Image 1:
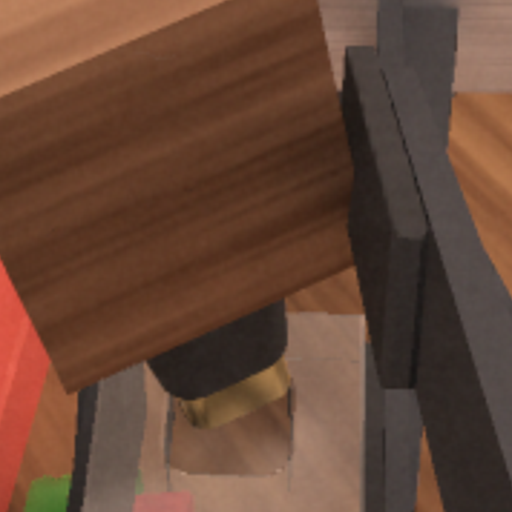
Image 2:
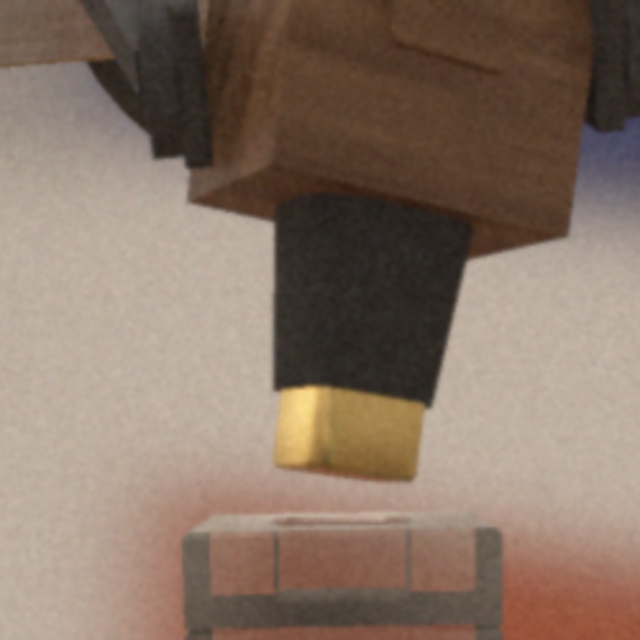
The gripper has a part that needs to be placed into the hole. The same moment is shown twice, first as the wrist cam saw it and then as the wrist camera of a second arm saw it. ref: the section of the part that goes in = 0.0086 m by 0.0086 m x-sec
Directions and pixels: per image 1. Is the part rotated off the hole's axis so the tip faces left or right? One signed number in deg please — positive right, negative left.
+8.4
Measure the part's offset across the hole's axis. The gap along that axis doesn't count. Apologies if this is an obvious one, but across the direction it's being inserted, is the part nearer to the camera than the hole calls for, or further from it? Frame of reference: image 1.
further
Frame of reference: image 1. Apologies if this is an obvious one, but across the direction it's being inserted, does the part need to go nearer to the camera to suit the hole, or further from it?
nearer
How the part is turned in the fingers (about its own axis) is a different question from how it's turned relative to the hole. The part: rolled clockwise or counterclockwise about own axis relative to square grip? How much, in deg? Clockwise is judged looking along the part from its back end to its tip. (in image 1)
Counterclockwise, 21.3 deg
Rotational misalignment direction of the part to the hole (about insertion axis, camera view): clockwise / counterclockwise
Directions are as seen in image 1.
counterclockwise
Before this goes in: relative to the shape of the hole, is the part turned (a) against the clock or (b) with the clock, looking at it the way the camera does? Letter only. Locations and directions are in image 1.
a
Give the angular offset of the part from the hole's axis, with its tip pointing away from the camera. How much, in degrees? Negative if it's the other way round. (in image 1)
+3.6
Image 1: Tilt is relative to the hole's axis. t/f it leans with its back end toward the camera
true
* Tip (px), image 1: (226, 371)
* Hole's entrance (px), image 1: (228, 417)
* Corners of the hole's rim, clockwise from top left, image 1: (171, 363), (293, 367), (288, 475), (160, 469)
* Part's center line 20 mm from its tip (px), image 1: (174, 224)
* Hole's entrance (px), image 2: (341, 520)
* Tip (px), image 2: (343, 474)
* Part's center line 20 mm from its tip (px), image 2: (377, 191)
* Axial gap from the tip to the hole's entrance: 3.4 mm
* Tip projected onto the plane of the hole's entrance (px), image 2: (343, 522)
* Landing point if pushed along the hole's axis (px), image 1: (228, 396)
